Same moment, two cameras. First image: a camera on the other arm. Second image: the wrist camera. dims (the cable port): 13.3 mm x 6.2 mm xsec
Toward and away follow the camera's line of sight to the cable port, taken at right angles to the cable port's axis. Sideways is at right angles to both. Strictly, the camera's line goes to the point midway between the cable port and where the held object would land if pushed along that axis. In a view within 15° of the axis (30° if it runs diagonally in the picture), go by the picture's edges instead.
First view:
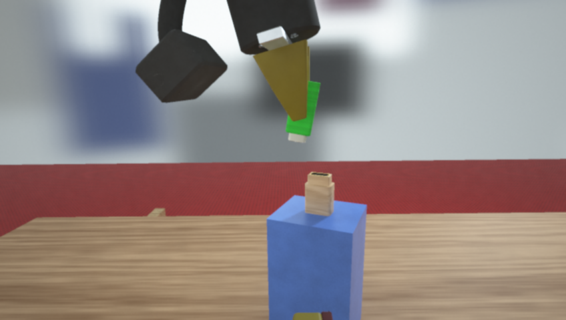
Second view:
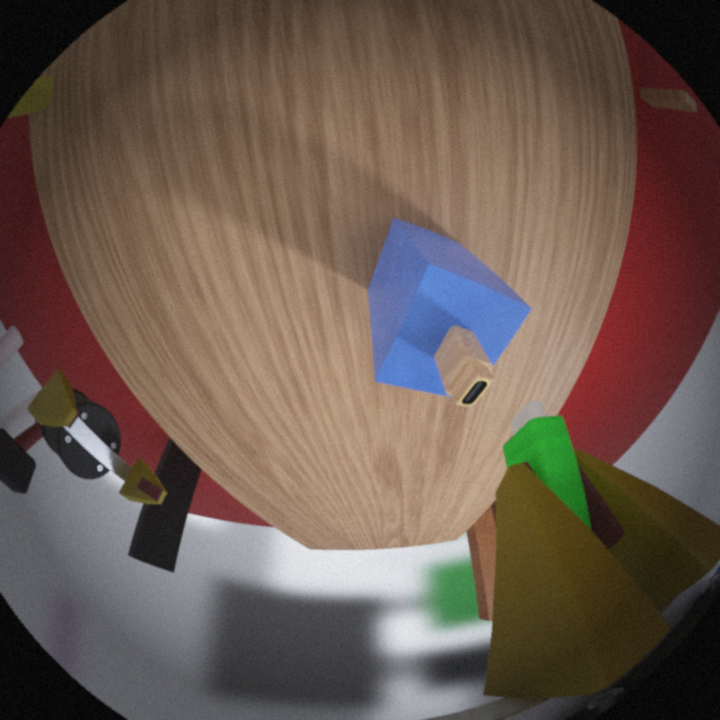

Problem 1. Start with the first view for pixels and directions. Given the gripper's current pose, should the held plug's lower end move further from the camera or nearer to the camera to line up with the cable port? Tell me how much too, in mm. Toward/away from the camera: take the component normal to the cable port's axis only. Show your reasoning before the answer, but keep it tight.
The first view: leading end at (296, 141), cable port at (319, 174)
The second view: leading end at (525, 412), cable port at (474, 393)
Let g be the gap along the axis, d the offset away from the first view's camera, and s the offset to the right in the first view
s ≈ -17.2 mm
In the first view it looks 24.3 mm out along the axis: 0.96 g + 0.27 d + 0.01 s = 24.3
In the second view it looks 11.7 mm across the axis (right is positive): 0.86 d - 0.5 s = 11.7
Solving: g = 24.5 mm, d = 3.6 mm
=> 3.6 mm nearer
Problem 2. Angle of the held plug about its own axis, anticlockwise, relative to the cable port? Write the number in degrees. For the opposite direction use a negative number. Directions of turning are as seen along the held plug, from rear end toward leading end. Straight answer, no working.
17
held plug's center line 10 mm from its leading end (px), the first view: (299, 127)
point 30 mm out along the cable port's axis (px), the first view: (320, 134)
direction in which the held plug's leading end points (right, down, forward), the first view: [-0.16, 0.95, 0.28]
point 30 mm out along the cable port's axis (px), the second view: (500, 462)
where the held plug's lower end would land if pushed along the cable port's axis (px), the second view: (495, 357)
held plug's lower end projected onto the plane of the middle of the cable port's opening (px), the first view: (296, 172)
